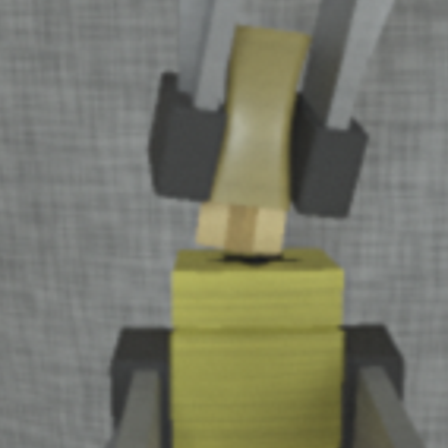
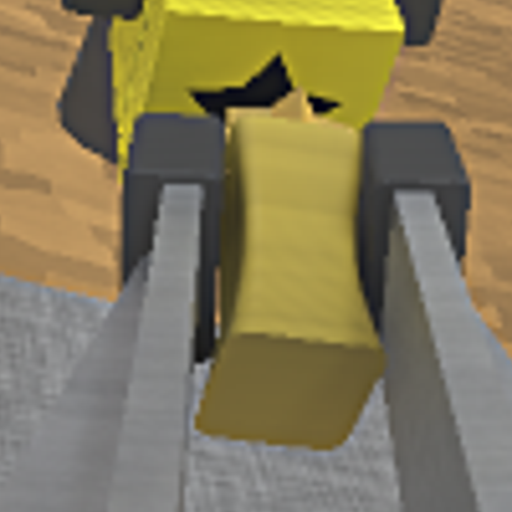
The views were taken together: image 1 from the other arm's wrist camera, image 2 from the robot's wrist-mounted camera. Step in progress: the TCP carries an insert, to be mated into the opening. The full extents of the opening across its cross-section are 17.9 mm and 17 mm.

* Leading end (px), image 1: (237, 248)
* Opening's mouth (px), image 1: (253, 259)
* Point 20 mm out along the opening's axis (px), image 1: (253, 143)
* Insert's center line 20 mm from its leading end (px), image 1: (253, 133)
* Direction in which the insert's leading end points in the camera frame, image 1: [-0.14, 0.97, -0.19]
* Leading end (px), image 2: (285, 130)
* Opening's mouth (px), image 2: (260, 116)
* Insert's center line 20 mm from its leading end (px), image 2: (287, 262)
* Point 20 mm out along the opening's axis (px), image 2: (286, 245)
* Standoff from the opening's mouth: 1.9 mm
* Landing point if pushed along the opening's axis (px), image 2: (283, 119)
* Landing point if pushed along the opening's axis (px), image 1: (237, 259)
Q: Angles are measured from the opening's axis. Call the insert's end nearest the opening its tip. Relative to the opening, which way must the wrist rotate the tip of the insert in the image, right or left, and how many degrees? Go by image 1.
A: Right, 8 degrees
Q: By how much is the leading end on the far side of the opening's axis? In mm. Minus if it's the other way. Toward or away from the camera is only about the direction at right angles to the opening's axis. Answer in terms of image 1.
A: 0.1
